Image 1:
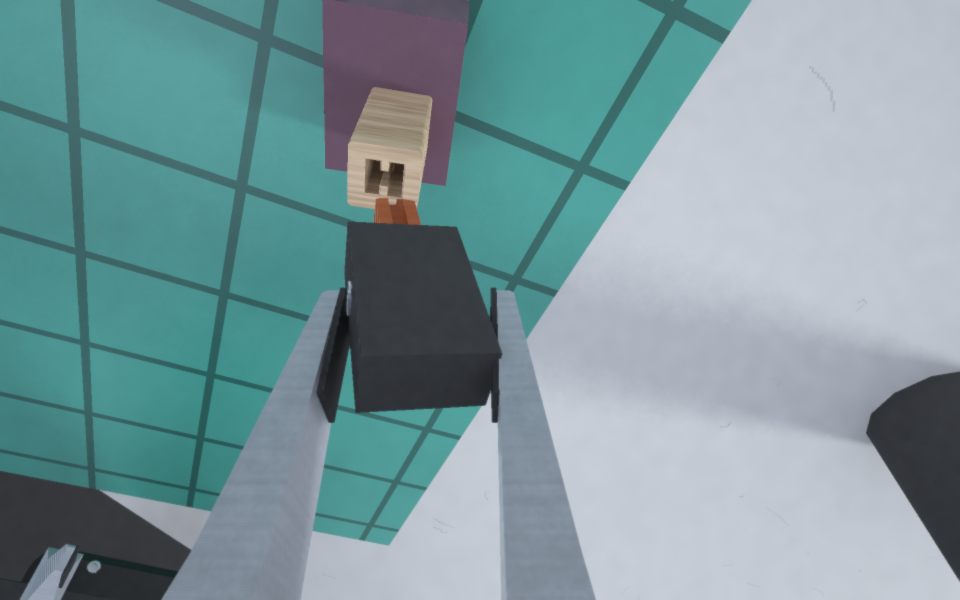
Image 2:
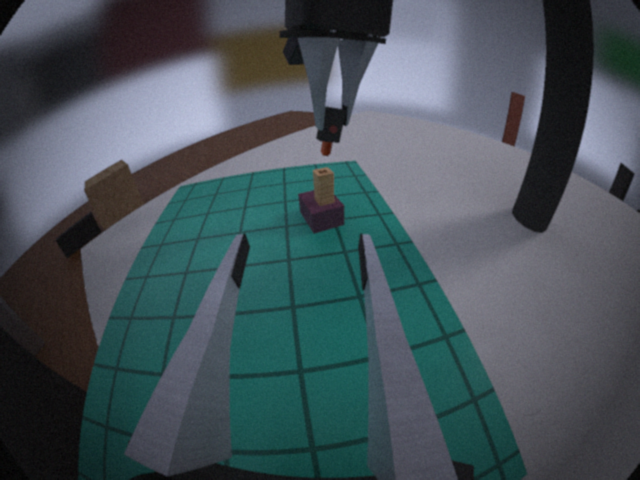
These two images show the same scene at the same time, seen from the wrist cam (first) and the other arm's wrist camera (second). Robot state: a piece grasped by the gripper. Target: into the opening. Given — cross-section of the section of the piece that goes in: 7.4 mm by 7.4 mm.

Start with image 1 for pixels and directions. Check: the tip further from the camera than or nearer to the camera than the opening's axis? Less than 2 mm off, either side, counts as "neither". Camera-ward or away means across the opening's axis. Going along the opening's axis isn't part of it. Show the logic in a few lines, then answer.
Image 1: tip at (391,207), opening at (383,179)
Image 2: tip at (324,155), opening at (323,171)
Let g be the gap along the axis, d the offset away from image 1's camera, and s the offset to the right in image 1
s ≈ 3.0 mm
In image 1 it looks 4.9 mm out along the axis: 0.49 g + 0.87 d - 0.02 s = 4.9
In image 2 it looks 15.0 mm out along the axis: 0.91 g - 0.4 d + 0.09 s = 15.0
Solving: g = 15.0 mm, d = -2.7 mm
=> nearer
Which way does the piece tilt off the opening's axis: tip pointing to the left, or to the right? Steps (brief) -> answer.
Tip at (391,207)
30 mm back along its center line: (412,306)
If it were straight, that would be at (368,306)
The difference has a component of 43.0 px to the right
At about 6.36 px/mm, that's 43.0 / 6.36 = 6.8 mm
Its rear end leans asin(6.8 / 30) = 13° that way, so its tip points to the left
=> left
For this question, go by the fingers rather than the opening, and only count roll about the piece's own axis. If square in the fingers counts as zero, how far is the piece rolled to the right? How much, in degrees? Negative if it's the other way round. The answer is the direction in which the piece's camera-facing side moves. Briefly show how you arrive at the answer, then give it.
Across its tip, its midline runs from (380,207) to (402,208)
Square in the fingers, that would run from (380,209) to (402,206)
So it's rolled about 12° to the right
=> +12
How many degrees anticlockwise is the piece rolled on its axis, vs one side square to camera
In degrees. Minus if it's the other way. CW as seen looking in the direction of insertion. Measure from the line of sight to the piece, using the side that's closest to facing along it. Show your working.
Across its tip, its midline runs from (380,207) to (402,208)
Square to the camera, that would run from (380,209) to (402,205)
So it's rolled about 16° clockwise
=> -16
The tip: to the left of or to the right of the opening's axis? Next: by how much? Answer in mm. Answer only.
right, 3.0 mm
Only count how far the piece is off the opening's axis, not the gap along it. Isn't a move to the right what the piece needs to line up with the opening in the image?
No
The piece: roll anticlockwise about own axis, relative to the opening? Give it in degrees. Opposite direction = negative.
-2
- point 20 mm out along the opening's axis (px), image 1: (369,228)
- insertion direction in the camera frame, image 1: [0.00, -0.64, 0.77]
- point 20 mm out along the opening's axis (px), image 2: (322,151)
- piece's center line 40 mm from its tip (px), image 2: (332,114)
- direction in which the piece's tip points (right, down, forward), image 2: [-0.18, 0.82, 0.55]
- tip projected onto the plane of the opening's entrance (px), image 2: (325,170)
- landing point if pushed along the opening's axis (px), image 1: (399,172)
